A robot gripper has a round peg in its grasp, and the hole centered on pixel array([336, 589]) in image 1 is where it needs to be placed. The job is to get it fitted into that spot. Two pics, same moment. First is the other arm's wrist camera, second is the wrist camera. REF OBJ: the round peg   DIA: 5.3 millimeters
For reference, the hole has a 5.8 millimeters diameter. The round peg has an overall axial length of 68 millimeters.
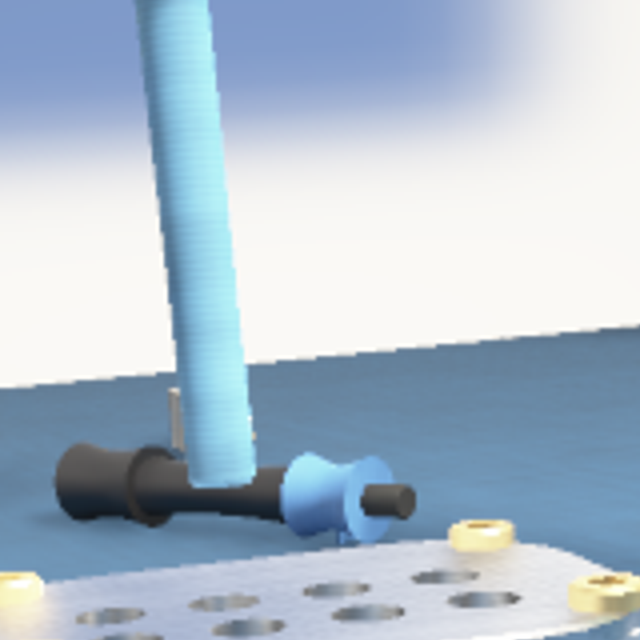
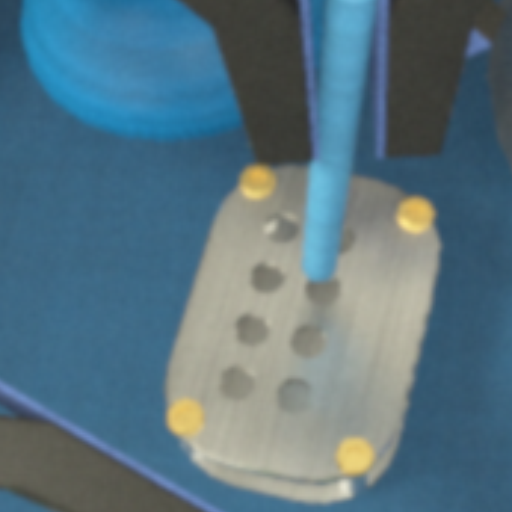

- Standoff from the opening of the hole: 9.4 mm
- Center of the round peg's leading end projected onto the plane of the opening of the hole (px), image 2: (320, 292)
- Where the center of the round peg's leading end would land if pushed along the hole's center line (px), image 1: (232, 602)
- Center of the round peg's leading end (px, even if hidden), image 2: (319, 267)
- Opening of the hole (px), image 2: (308, 341)
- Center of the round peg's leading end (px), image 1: (223, 485)
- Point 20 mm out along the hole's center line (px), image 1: (321, 335)
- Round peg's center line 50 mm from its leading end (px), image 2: (341, 79)
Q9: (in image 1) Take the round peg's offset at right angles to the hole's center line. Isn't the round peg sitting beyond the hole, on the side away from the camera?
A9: No
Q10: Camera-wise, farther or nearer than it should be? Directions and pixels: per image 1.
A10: Nearer
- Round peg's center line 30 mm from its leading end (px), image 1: (178, 69)
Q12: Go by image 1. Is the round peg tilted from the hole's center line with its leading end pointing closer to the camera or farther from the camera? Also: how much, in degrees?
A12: Closer, 4°
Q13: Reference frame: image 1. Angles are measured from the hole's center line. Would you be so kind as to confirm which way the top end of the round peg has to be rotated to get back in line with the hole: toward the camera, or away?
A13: Toward
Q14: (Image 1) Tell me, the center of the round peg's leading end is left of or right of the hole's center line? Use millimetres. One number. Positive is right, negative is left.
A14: -8.4
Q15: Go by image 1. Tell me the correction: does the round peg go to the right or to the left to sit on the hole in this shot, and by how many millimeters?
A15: To the right, 8.4 millimeters
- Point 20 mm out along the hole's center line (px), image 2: (304, 290)
